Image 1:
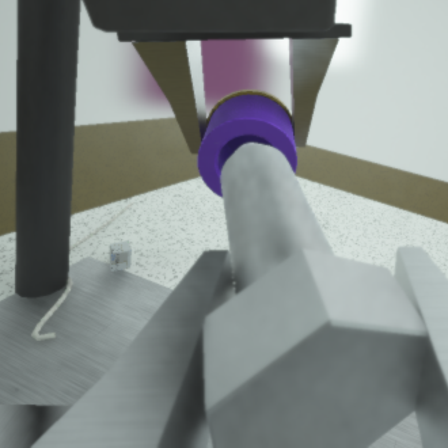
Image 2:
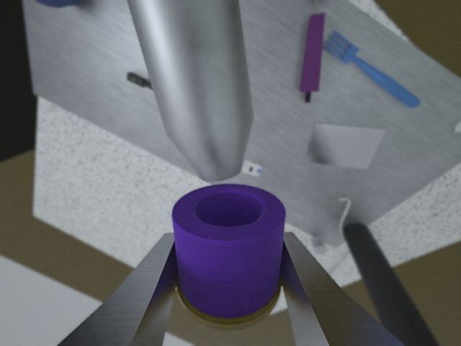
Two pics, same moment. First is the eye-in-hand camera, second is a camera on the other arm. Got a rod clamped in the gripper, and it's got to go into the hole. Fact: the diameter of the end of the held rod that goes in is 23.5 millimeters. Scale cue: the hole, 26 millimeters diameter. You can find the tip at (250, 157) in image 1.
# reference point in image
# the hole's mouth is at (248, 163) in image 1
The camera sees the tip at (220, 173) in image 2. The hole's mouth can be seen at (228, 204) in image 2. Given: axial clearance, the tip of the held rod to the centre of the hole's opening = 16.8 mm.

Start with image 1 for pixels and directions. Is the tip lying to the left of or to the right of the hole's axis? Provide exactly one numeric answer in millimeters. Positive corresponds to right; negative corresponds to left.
1
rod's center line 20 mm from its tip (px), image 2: (205, 101)
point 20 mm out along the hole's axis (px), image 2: (228, 153)
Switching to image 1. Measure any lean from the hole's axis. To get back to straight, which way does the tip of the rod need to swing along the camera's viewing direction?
Toward the camera
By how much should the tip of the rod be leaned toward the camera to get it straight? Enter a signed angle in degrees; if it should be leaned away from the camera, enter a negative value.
2°
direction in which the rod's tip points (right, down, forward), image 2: [0.18, 0.93, 0.33]
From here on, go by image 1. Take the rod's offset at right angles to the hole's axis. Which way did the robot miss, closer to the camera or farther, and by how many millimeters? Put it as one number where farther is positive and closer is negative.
-12 mm
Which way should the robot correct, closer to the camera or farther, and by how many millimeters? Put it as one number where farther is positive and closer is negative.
+12 mm
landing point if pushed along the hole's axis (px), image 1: (252, 138)
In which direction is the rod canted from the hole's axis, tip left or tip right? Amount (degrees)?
left, 10°
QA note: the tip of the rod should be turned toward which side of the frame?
Right
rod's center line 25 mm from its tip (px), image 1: (261, 193)
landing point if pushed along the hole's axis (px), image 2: (221, 222)
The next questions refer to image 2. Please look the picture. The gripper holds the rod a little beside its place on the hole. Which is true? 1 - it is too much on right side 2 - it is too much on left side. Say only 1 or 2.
2
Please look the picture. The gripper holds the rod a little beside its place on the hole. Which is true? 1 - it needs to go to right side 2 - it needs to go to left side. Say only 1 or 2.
1
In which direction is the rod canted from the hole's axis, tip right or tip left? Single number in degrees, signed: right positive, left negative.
10
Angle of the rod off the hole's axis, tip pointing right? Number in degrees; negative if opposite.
10
